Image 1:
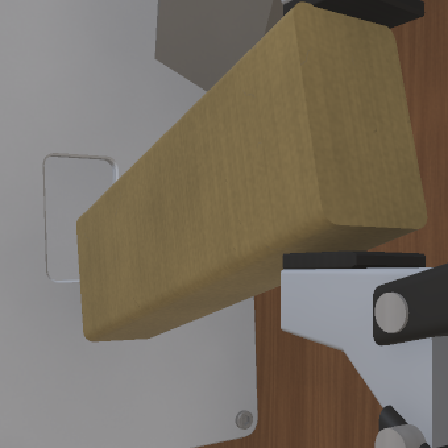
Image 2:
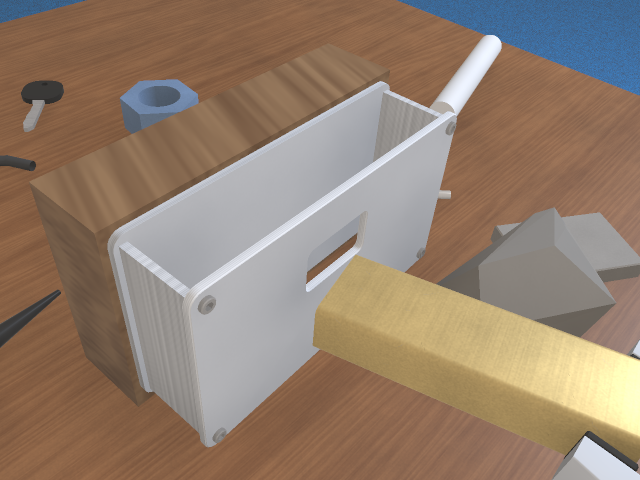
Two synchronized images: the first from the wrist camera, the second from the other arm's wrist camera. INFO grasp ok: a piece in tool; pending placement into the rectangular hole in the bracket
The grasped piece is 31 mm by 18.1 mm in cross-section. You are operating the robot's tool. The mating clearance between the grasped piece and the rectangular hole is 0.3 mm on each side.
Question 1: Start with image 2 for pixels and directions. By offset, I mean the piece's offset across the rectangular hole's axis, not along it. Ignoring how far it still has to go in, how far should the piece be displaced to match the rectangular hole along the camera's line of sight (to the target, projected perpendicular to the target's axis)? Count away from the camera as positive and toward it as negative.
+6.9 mm
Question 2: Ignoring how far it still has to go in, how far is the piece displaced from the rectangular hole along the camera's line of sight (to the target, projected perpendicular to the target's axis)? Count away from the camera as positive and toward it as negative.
-6.9 mm
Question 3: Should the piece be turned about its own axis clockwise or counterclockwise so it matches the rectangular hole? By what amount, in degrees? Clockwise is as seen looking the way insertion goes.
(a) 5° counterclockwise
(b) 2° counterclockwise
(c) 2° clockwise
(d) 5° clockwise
b
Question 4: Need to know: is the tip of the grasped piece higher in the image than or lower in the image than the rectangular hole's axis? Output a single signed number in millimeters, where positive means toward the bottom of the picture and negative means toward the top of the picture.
14.2
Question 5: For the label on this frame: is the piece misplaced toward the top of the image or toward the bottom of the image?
Bottom
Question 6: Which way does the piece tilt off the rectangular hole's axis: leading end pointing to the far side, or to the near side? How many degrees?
Near side, 8°
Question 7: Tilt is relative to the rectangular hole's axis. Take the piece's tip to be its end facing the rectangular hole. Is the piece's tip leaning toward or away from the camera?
It's leaning toward the camera.
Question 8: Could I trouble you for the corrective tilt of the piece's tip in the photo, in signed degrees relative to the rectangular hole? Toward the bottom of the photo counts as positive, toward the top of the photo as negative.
-11°
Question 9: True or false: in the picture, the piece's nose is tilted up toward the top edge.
False
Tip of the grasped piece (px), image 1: x=116, y=277
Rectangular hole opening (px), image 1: x=83, y=218
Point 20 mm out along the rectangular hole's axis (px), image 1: x=113, y=212
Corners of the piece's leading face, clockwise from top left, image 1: x=75, y=215, x=145, y=218, x=156, y=338, x=83, y=342
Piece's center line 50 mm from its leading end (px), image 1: x=209, y=216
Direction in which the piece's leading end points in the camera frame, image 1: [-0.54, 0.25, 0.81]
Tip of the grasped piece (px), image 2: x=335, y=299
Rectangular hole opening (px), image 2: x=337, y=250
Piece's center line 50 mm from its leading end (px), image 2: x=483, y=358
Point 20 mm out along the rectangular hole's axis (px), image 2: x=383, y=279
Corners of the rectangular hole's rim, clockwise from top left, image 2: x=309, y=254, x=367, y=209, x=362, y=248, x=306, y=293
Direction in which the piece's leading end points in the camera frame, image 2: [-0.89, -0.33, 0.31]
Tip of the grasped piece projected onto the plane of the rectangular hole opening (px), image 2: x=308, y=281
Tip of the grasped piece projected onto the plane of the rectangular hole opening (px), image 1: x=98, y=277
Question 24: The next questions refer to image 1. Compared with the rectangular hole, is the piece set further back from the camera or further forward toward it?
Further back
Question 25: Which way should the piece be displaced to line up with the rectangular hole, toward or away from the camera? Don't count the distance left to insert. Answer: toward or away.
toward
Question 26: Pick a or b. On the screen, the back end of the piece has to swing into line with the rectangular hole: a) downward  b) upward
a
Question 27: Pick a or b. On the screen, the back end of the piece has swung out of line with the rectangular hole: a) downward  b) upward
b
